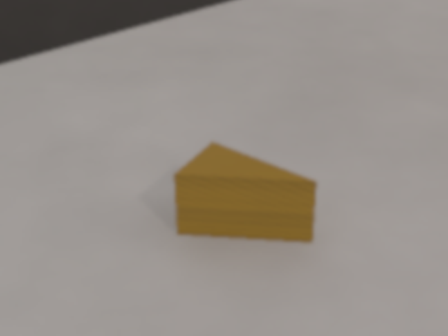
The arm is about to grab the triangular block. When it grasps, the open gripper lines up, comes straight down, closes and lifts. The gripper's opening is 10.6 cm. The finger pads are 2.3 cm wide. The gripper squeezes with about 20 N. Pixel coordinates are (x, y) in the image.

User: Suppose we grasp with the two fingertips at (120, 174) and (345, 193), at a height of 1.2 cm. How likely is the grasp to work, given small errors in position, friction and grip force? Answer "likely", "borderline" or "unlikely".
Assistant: borderline
